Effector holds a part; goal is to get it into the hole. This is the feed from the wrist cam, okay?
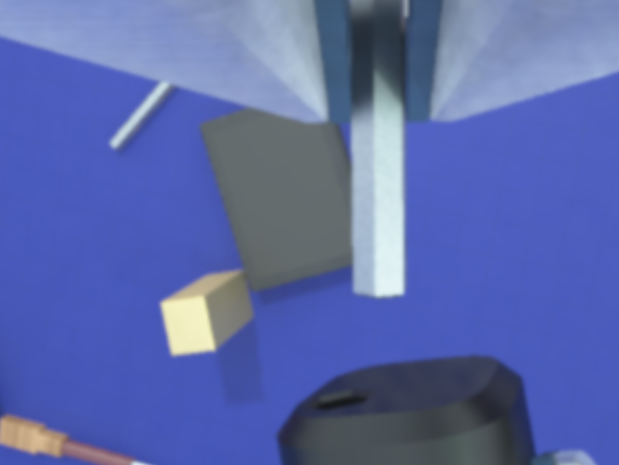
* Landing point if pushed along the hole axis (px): (399, 400)
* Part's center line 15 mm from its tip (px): (379, 145)
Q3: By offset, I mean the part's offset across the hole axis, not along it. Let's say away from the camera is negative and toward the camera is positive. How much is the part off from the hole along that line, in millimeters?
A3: +4.8 mm
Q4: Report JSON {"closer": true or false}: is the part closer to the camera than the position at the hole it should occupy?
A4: {"closer": true}
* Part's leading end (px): (380, 292)
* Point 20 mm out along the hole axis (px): (308, 214)
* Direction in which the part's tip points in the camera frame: [0.01, 1.00, 0.07]
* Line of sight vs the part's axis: 77 degrees
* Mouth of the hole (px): (340, 399)
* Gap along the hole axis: 11.0 mm
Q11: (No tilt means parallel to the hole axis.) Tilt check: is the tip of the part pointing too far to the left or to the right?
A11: left
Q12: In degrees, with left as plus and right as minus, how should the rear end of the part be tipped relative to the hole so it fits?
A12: +9°
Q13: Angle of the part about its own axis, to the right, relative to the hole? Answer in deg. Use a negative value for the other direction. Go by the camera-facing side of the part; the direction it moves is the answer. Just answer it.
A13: 8
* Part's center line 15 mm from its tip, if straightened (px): (355, 147)
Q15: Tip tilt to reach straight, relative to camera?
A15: 7° toward the camera.
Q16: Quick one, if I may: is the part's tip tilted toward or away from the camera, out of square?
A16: Away
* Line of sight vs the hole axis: 76 degrees
